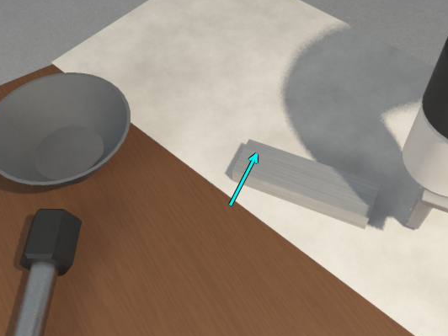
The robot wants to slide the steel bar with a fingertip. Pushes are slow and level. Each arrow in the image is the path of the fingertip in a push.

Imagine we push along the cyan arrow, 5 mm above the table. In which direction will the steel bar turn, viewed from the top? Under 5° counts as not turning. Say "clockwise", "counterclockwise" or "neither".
clockwise
